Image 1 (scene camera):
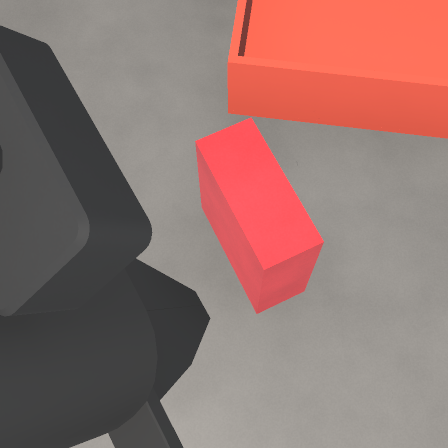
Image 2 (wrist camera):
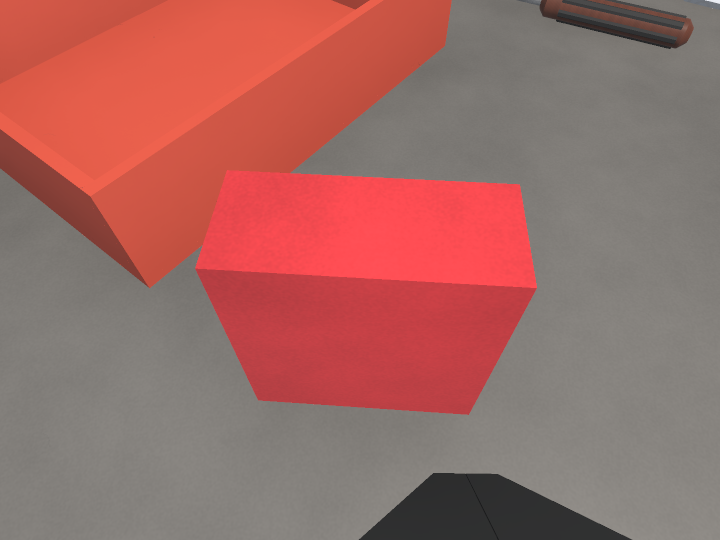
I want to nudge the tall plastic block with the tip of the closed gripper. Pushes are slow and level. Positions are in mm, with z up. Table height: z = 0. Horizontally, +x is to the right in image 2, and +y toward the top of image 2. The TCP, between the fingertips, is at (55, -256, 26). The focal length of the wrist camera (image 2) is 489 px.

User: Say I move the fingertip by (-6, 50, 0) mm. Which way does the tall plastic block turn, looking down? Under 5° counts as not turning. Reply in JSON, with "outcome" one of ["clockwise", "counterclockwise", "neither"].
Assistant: {"outcome": "counterclockwise"}

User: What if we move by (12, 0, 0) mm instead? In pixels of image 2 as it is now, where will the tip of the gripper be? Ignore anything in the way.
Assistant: (525, 486)

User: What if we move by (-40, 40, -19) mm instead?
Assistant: (292, 347)
